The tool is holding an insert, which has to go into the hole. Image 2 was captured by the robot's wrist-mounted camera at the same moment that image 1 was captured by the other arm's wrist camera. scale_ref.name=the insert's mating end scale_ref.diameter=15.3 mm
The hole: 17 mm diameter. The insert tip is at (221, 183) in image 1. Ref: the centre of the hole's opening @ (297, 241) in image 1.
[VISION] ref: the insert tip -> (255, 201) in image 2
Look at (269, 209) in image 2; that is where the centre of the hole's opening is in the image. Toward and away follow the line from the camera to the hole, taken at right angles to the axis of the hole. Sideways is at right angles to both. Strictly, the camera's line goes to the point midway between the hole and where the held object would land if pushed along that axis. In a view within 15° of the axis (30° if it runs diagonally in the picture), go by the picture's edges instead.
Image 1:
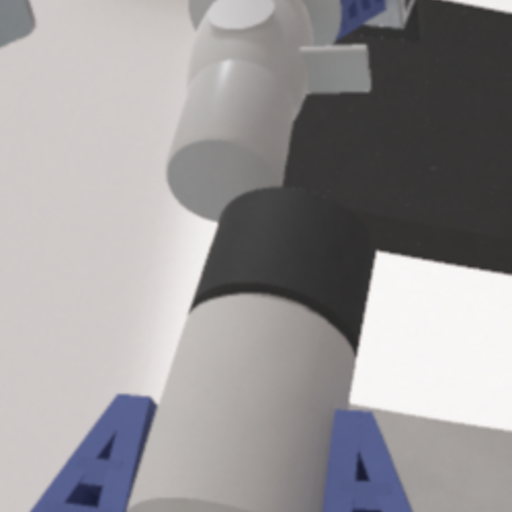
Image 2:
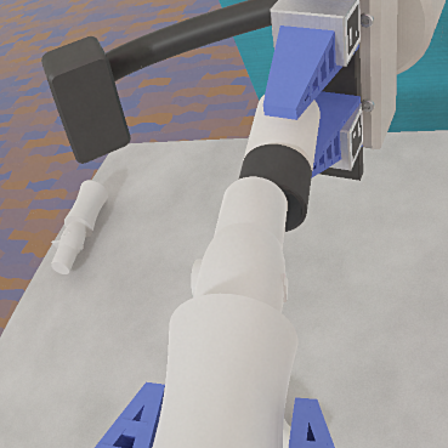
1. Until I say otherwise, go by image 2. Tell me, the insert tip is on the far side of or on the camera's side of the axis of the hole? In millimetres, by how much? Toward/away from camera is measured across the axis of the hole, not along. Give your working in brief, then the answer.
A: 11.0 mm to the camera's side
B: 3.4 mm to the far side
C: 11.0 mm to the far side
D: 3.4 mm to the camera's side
Image 2: tip at (255, 201), hole at (269, 209)
Image 1: tip at (221, 183), hole at (297, 241)
Let g be the gap along the axis, d the offset away from image 2's camera, and s the offset to the right in image 2
s ≈ -3.8 mm
In image 2 it looks -1.2 mm out along the axis: 0.74 g + 0.68 d + 0.01 s = -1.2
In image 1 it looks -11.2 mm across the axis (right is positive): 0.82 d + 0.57 s = -11.2
Solving: g = 8.6 mm, d = -11.0 mm
So: A
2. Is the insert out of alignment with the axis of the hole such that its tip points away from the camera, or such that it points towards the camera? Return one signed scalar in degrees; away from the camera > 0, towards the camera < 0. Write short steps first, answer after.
Tip at (255, 201)
50 mm back along its center line: (227, 379)
If it were straight, that would be at (220, 394)
The difference has a component of 14.2 px towards the camera
At about 2.36 px/mm, that's 14.2 / 2.36 = 6.0 mm
Its back end leans asin(6.0 / 50) = 7° that way, so its tip points away from the camera
So: +7
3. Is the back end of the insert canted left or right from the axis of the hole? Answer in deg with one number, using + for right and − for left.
+1
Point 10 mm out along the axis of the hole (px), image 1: (312, 183)
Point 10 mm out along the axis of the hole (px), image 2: (264, 238)
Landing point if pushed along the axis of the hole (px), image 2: (260, 176)
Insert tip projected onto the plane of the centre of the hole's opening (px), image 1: (204, 232)
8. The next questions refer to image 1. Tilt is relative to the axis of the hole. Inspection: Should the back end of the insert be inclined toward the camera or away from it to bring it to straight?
The back end should be inclined 5° toward the camera.
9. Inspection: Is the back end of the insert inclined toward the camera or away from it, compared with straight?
The back end is inclined 5° away from the camera.
